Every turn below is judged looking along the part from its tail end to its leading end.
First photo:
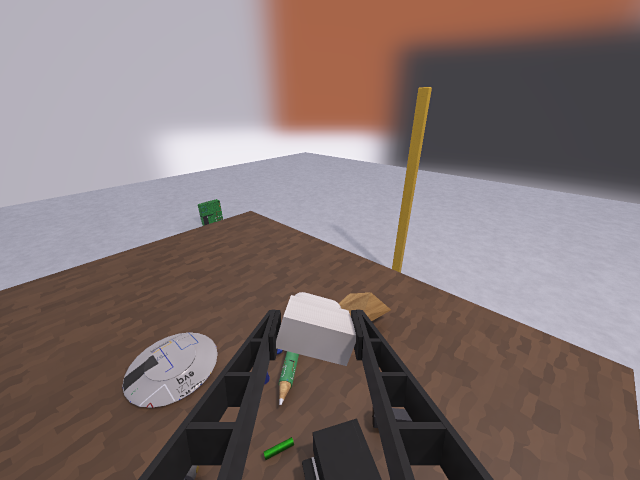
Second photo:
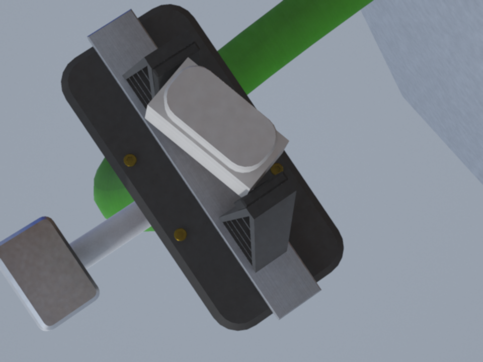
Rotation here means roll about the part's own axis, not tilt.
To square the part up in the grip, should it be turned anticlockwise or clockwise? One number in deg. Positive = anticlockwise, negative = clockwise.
17
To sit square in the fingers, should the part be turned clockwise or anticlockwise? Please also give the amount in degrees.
Anticlockwise, 17°
